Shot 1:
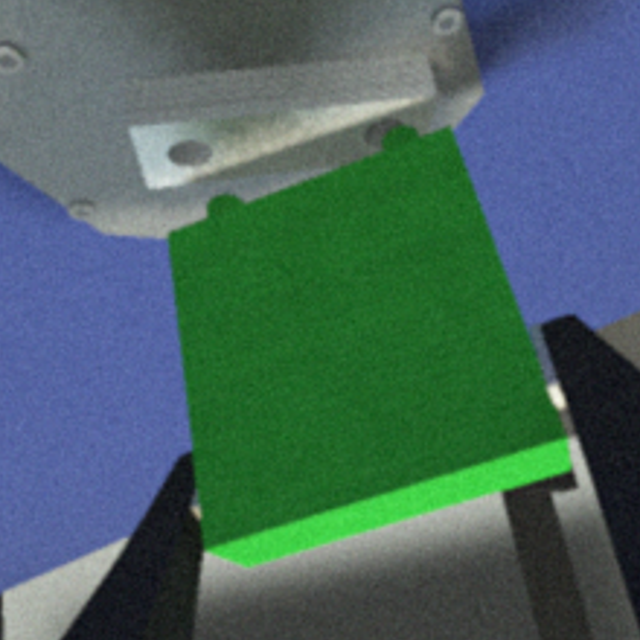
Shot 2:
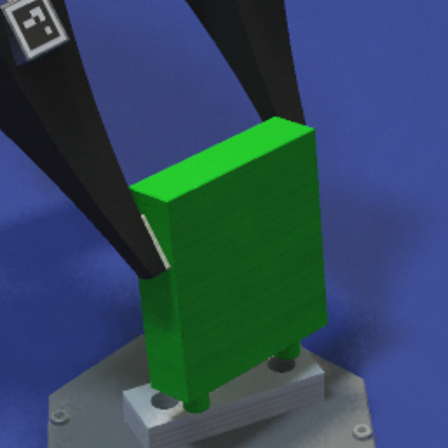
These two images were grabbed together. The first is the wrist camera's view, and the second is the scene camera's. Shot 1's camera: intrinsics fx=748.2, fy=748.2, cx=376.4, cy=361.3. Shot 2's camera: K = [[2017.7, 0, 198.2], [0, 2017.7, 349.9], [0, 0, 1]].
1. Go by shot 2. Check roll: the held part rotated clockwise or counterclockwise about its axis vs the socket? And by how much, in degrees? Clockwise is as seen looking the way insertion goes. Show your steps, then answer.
Across its tip, its midline runs from (187, 413) to (296, 349)
Matched to the socket, that would run from (172, 402) to (312, 359)
So it's rolled about 20° counterclockwise
Answer: 20 degrees counterclockwise
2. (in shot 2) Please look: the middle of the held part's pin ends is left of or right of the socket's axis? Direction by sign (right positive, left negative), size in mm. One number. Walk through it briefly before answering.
Tip at (243, 380), socket at (223, 382)
Gap along the axis ≈ 3.5 mm
Pushed straight in, it lands at (243, 389)
Its miss has a component of 19.7 px right
Scale that way ≈ 3.08 px/mm
Offset = 19.7 / 3.08 = 6.4 mm
Answer: +6.4
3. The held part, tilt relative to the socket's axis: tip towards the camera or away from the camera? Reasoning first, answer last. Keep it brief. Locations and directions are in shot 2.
Tip at (243, 380)
50 mm back along its center line: (230, 242)
If it were straight, that would be at (240, 252)
The difference has a component of 12.4 px away from the camera
At about 1.83 px/mm, that's 12.4 / 1.83 = 6.8 mm
Its rear end leans asin(6.8 / 50) = 8° that way, so its tip points towards the camera
Answer: towards
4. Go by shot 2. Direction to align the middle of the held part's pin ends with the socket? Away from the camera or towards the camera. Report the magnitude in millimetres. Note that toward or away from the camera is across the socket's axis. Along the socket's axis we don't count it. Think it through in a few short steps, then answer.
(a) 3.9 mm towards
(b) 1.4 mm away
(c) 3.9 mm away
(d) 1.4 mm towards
Shot 2: tip at (243, 380), socket at (223, 382)
Shot 1: tip at (310, 172), socket at (289, 143)
Let g be the gap along the axis, d the offset away from shot 2's camera, and s the offset to the right in shot 2
s ≈ 6.4 mm
In shot 2 it looks 0.3 mm out along the axis: 0.79 g + 0.62 d = 0.3
In shot 1 it looks 6.8 mm out along the axis: 0.81 g - 0.51 d + 0.31 s = 6.8
Solving: g = 3.5 mm, d = -3.9 mm
Answer: c
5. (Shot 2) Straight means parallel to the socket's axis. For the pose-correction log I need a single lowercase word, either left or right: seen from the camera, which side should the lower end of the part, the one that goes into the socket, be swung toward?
left
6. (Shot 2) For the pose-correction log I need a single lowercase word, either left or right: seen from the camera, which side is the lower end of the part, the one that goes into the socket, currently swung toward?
right
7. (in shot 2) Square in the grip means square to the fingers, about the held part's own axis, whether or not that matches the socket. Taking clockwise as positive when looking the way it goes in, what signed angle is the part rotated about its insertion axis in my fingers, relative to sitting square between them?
6°
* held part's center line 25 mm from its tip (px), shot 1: (332, 261)
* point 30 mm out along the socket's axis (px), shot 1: (313, 266)
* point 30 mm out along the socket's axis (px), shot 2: (221, 307)
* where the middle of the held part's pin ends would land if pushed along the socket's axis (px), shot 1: (308, 159)
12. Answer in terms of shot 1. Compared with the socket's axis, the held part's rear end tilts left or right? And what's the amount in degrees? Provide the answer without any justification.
1 degree right
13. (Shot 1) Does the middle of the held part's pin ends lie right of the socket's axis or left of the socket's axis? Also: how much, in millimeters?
3.3 mm right
